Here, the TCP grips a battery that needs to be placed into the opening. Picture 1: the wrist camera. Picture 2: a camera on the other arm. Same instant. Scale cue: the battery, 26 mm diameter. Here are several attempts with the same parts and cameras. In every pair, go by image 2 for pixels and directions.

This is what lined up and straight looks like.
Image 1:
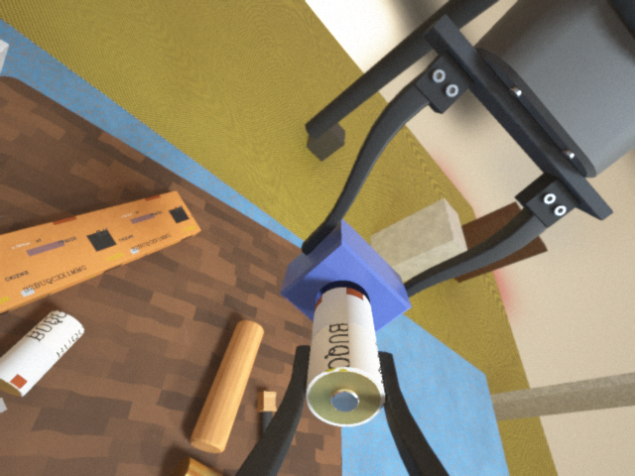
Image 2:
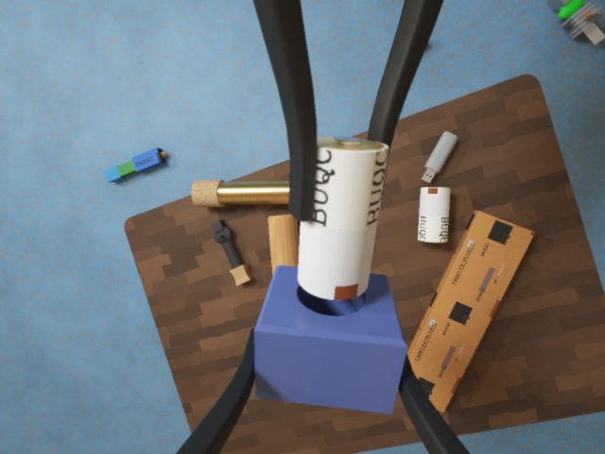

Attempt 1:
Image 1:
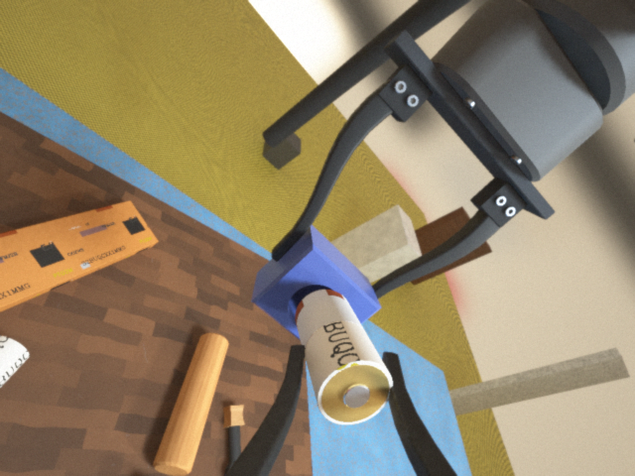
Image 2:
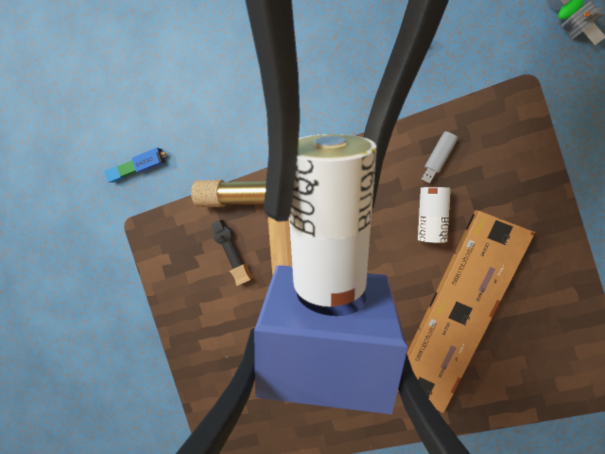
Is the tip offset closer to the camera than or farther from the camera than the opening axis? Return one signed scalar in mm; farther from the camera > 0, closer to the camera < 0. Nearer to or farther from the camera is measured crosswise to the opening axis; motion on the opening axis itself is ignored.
-3.2
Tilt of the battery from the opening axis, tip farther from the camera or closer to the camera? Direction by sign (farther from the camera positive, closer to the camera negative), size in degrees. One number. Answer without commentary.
6.8
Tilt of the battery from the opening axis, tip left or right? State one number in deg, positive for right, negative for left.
4.1
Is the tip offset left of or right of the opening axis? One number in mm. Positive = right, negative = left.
-1.0
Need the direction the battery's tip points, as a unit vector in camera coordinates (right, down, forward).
[0.04, 0.87, 0.50]
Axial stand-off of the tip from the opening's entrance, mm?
7.2 mm
